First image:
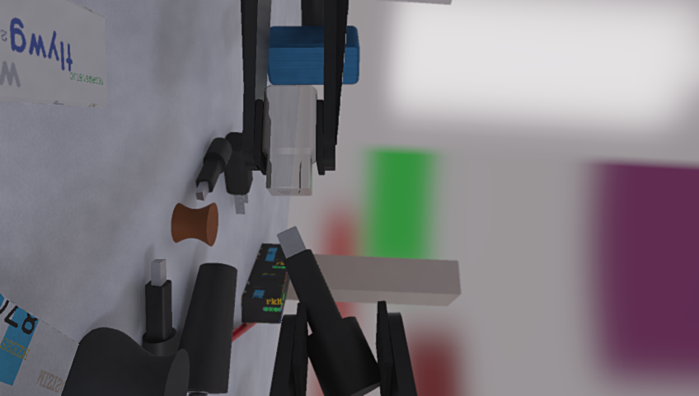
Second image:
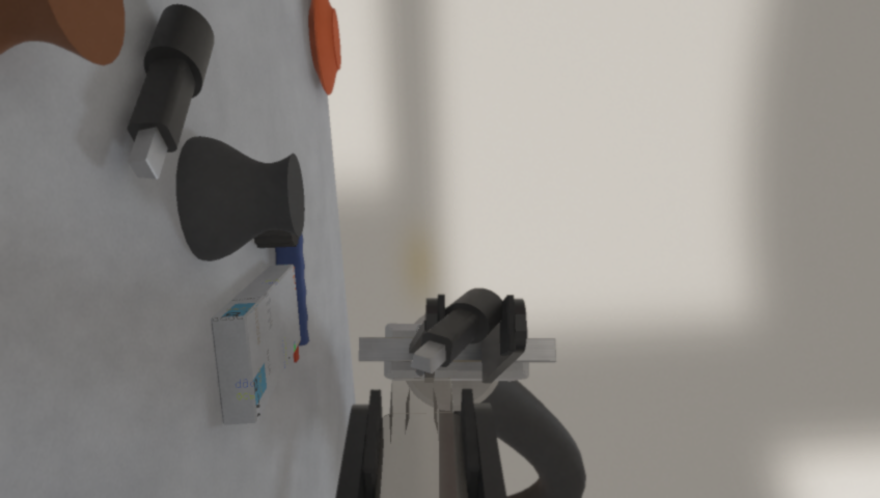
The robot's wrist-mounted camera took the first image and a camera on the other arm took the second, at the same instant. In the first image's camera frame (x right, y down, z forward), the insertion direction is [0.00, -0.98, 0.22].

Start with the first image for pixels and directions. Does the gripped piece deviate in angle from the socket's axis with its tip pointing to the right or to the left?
Left
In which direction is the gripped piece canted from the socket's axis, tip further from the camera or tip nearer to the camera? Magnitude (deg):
21.6° further
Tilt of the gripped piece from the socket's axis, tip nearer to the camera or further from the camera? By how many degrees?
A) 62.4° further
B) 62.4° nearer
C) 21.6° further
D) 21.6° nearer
C
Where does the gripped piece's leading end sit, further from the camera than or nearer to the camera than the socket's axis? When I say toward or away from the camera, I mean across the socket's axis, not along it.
Nearer
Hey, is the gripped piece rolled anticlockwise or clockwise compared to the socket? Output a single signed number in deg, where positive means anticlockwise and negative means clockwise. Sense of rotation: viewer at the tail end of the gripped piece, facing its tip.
3.5
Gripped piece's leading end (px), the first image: x=287, y=232
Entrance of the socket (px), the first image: x=289, y=192
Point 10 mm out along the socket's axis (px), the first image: x=288, y=226
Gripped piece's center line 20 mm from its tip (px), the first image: x=314, y=294
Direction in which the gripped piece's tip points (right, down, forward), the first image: [-0.42, -0.78, 0.47]
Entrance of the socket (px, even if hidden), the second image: x=421, y=394
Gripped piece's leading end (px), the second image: x=421, y=363
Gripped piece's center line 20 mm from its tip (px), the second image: x=451, y=335
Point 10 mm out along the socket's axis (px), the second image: x=421, y=362
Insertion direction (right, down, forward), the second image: [0.03, 0.52, -0.86]
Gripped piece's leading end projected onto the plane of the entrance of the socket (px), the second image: x=421, y=402
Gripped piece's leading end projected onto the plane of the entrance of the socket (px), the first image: x=288, y=190
